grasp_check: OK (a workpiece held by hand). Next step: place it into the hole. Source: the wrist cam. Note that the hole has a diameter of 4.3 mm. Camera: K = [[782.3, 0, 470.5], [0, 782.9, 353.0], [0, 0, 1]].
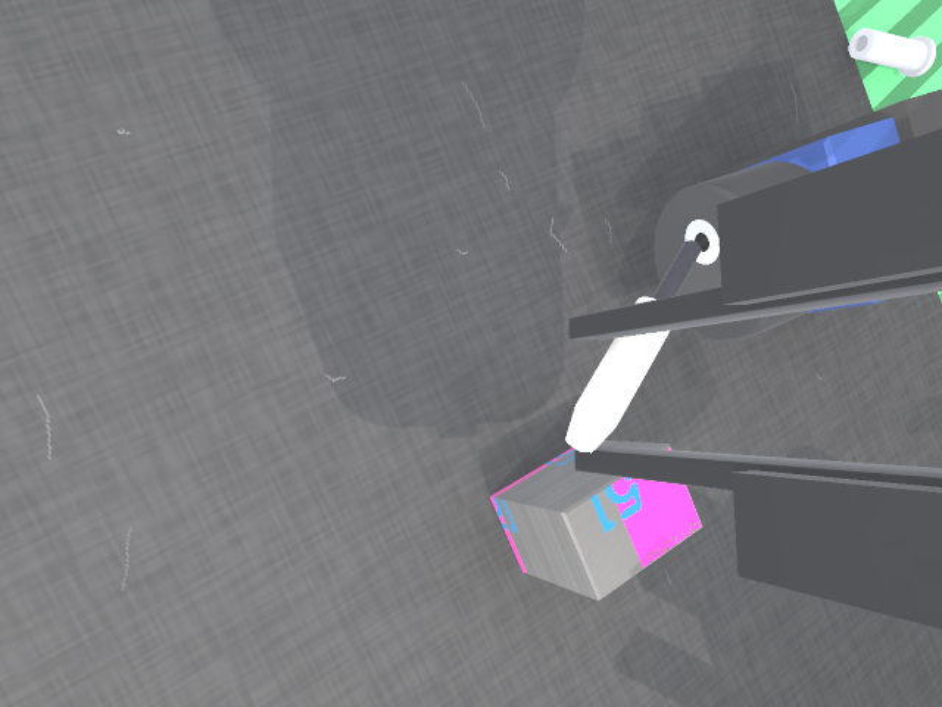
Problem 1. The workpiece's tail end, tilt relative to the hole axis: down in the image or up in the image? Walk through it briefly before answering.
Tip at [694, 244]
50 mm back along its center line: [582, 439]
If it were straight, that would be at [498, 313]
The difference has a component of 149.1 px down in the image
At about 5.23 px/mm, that's 149.1 / 5.23 = 28.5 mm
Its tail end leans asin(28.5 / 50) = 35° that way, so its tip points up in the image
Answer: down
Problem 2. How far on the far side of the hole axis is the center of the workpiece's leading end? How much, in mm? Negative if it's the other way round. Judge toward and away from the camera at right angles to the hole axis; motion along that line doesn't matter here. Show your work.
Tip at [694, 244], hole at [702, 242]
Gap along the axis ≈ 4.6 mm
Pushed straight in, it lands at [709, 239]
Its miss has a component of 8.0 px towards the camera
Scale that way ≈ 3.31 px/mm
Offset = 8.0 / 3.31 = 2.4 mm
Answer: -2.4
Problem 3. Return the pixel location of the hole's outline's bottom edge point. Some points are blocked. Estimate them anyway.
[705, 251]
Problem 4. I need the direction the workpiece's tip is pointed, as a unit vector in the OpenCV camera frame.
[0.52, -0.80, 0.30]
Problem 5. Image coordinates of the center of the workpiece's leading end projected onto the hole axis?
[686, 247]
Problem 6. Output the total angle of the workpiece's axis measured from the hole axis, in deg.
35°
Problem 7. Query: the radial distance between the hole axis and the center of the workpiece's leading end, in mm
2.4 mm
